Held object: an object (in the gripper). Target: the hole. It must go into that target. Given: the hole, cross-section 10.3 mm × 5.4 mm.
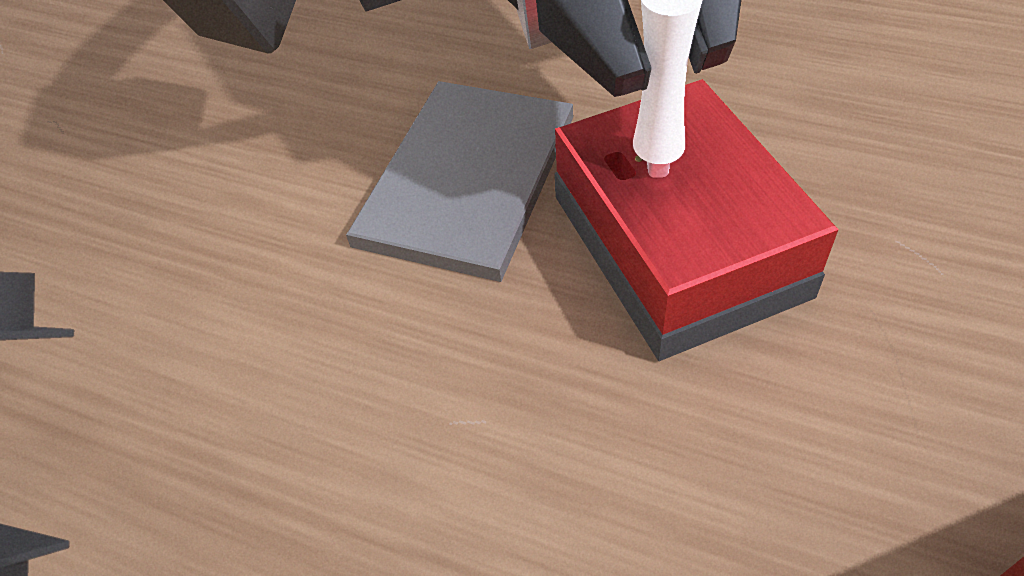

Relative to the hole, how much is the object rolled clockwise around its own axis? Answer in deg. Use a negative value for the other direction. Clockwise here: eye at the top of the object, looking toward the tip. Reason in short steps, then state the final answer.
Across its tip, its midline runs from [647, 164] to [666, 163]
Matched to the hole, that would run from [648, 167] to [665, 161]
So it's rolled about 23° clockwise
Answer: 23
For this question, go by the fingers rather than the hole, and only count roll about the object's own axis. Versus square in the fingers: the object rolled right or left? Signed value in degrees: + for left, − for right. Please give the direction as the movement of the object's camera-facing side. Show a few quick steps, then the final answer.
Across its tip, its midline runs from [647, 164] to [666, 163]
Square in the fingers, that would run from [647, 166] to [666, 162]
So it's rolled about 13° left
Answer: 13
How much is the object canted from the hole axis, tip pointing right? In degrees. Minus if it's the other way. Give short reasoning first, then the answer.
Tip at [657, 164]
30 mm back along its center line: [665, 68]
If it were straight, that would be at [666, 68]
The difference has a component of 1.0 px left
At about 4.45 px/mm, that's 1.0 / 4.45 = 0.2 mm
Its top leans asin(0.2 / 30) = 0° that way
Answer: 0
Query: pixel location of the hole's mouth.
[619, 165]
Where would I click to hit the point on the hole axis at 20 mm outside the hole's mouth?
[622, 105]
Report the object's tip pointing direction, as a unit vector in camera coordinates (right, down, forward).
[0.08, 0.61, 0.79]
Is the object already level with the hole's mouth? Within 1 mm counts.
Yes
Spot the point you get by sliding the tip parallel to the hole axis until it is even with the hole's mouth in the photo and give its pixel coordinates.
[657, 164]
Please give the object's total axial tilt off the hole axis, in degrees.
0
